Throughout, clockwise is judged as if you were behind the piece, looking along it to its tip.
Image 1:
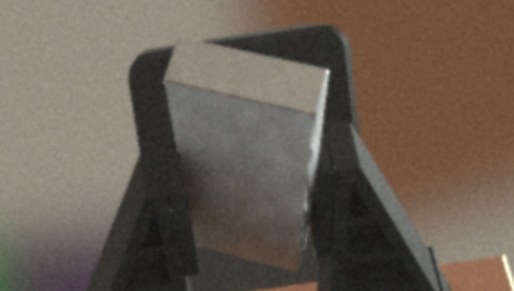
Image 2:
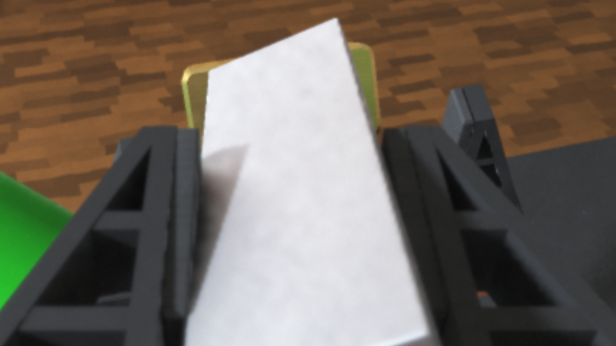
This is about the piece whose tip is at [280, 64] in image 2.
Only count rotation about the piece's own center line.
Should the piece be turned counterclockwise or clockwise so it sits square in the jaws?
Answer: Clockwise
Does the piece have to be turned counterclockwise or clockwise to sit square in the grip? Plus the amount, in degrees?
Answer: 24° clockwise
